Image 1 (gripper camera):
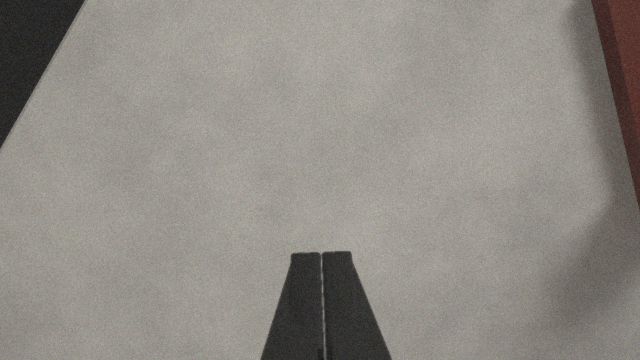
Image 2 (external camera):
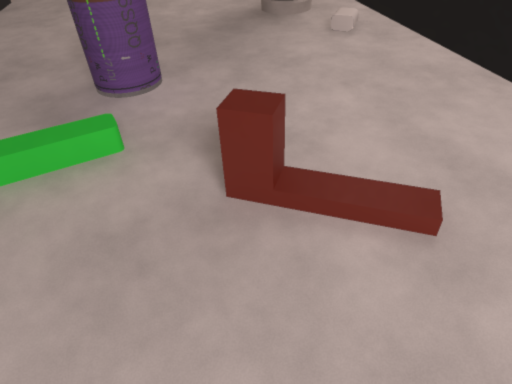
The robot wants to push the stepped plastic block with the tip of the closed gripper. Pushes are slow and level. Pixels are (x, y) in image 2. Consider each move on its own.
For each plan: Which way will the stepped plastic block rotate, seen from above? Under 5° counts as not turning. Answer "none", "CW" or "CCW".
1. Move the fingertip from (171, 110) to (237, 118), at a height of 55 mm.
none
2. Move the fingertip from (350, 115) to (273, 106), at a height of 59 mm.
CCW
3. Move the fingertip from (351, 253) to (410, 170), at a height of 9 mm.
CCW
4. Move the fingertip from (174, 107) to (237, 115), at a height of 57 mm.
none
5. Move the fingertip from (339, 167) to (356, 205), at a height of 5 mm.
CW
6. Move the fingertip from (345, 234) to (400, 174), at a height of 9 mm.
CCW
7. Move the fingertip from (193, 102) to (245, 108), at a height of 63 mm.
none
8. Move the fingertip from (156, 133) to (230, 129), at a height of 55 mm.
none
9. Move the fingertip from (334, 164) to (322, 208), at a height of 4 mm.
CW
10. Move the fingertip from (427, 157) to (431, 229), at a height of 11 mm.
CW
